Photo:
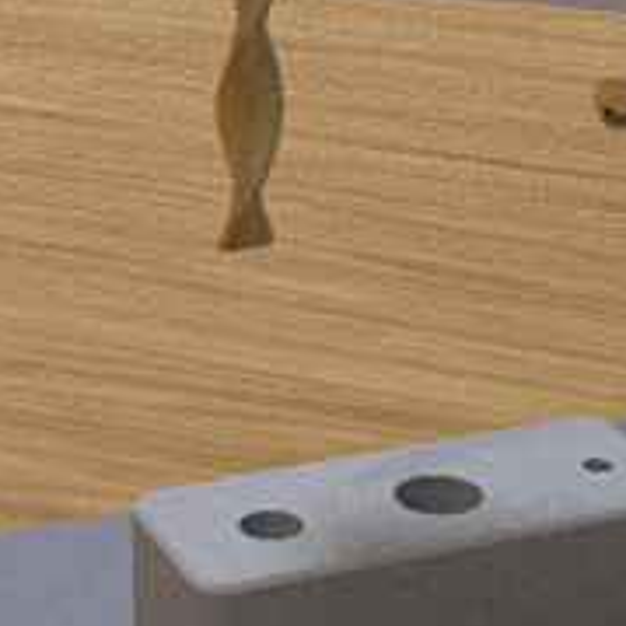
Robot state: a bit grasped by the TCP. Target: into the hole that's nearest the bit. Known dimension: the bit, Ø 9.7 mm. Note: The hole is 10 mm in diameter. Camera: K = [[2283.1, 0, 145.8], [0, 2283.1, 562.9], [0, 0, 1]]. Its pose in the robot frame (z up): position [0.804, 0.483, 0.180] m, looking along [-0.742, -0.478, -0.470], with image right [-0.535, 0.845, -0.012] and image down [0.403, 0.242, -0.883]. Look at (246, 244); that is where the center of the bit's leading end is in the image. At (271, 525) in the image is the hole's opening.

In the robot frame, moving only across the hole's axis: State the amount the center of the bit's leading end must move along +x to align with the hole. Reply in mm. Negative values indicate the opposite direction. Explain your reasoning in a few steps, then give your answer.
Move right ≈ 4.1 mm, along [-0.49, 0.87, 0.00]
Move to the far side ≈ 0.0 mm, along [-0.87, -0.49, 0.00]
x: 4.1 × -0.49 + 0.0 × -0.87 = -2.0 mm
Answer: -2.0

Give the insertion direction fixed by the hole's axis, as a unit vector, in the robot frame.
[0.00, 0.00, -1.00]

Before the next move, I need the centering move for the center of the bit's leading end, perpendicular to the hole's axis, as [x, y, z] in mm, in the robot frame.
[-2.0, 3.6, 0.0]

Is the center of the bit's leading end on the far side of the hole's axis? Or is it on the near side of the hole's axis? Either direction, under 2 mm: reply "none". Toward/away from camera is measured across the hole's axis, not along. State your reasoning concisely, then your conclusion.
Lower end at (246, 244), hole at (271, 525)
Gap along the axis ≈ 44.6 mm
Pushed straight in, it lands at (243, 525)
Its miss has a component of 0.0 px to the far side
Scale that way ≈ 3.02 px/mm
Offset = 0.0 / 3.02 = 0.0 mm
Answer: none

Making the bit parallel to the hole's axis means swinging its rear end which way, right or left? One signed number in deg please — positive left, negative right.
+1

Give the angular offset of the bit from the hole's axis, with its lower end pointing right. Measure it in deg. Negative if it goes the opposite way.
-1

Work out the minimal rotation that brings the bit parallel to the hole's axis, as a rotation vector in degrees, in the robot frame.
[0, 2, 0]

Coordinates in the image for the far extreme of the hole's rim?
(271, 510)

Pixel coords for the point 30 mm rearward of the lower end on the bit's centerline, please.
(251, 32)

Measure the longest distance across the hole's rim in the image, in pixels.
67 px

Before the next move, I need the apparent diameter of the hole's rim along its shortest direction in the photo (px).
30 px

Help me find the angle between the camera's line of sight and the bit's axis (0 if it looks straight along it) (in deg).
72°

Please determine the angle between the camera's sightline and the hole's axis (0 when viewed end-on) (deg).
63°

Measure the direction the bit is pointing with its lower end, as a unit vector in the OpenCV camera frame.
[0.00, 0.90, 0.43]

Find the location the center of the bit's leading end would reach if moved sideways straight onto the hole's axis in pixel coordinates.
(275, 244)

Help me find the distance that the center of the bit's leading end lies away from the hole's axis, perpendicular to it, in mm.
4.1 mm
